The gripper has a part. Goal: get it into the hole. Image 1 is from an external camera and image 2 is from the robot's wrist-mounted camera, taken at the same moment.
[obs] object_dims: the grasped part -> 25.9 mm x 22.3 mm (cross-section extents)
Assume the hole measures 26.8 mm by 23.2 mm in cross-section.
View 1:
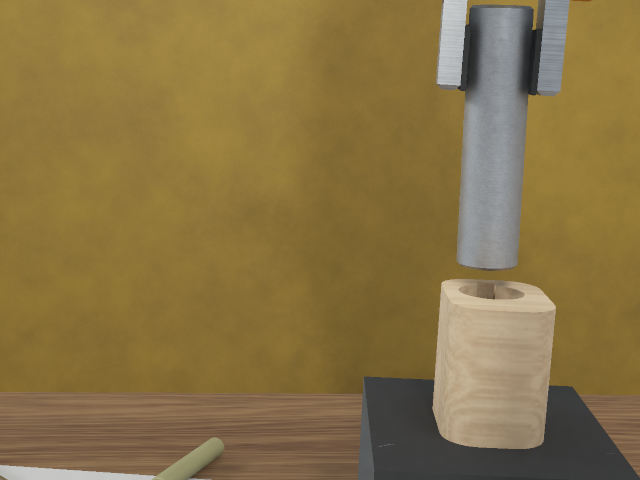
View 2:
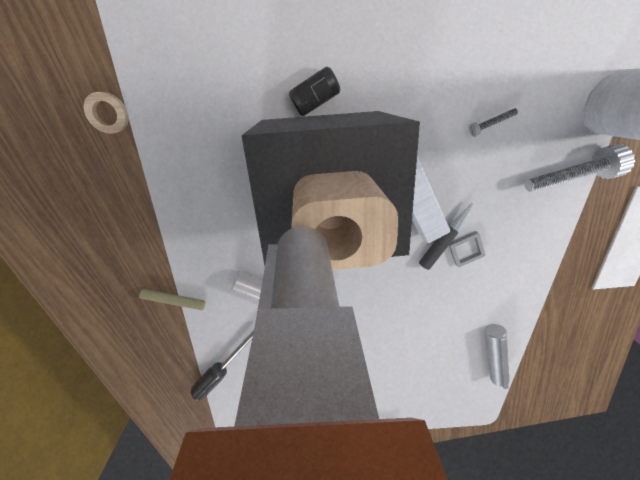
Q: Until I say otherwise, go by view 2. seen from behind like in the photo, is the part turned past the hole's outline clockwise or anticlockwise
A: clockwise
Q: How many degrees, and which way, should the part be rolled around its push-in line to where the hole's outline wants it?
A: 4° counterclockwise.
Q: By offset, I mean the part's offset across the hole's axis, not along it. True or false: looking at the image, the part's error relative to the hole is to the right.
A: False
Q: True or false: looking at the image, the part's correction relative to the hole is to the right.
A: True
